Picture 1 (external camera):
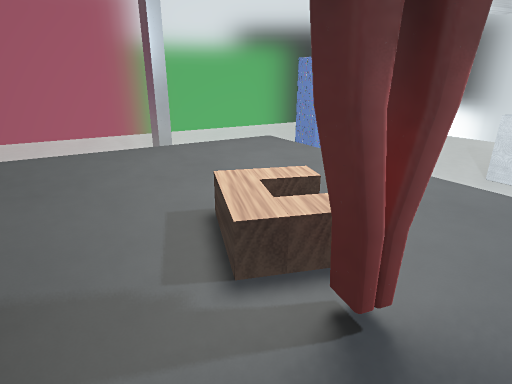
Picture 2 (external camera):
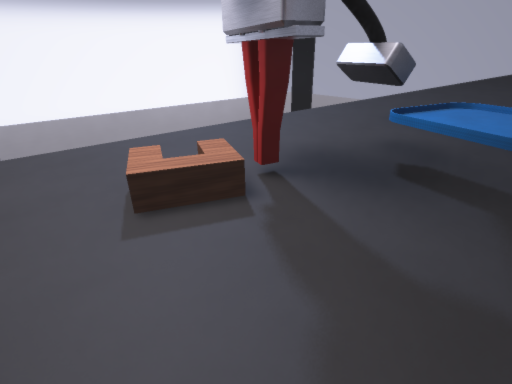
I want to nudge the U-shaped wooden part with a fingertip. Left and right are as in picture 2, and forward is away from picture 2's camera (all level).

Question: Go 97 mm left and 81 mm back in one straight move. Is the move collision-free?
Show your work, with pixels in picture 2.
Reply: Path of the gripper's tip: (266, 161) to (126, 202)
Height above the table: 10 mm to 10 mm
After 25 mm, a finger hits the U-shaped wooden part at (230, 145).
Answer: No
